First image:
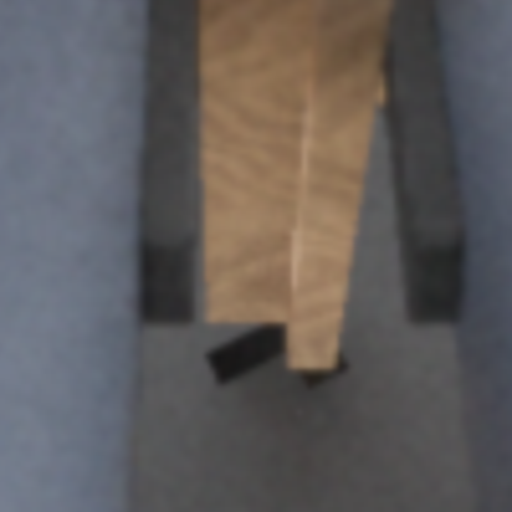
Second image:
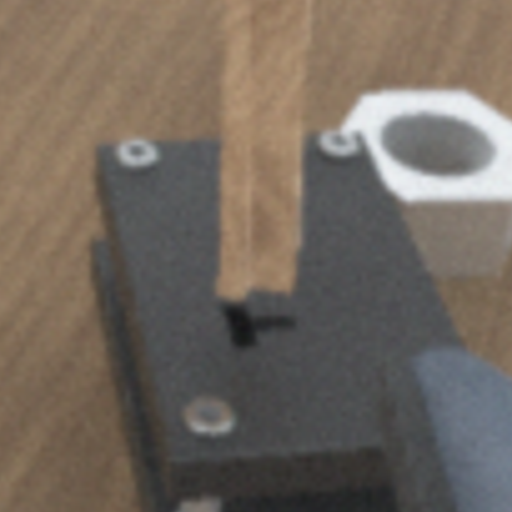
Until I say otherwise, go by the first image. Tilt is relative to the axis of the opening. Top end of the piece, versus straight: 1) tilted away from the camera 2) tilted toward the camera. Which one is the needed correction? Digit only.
1
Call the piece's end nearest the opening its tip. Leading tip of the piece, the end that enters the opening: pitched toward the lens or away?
Away
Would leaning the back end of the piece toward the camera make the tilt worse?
Yes
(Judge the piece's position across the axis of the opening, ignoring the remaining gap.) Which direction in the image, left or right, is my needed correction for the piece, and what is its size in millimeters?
Left, 0.7 mm
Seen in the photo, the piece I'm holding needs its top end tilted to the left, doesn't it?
Yes
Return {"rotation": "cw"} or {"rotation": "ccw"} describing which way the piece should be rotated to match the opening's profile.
{"rotation": "ccw"}
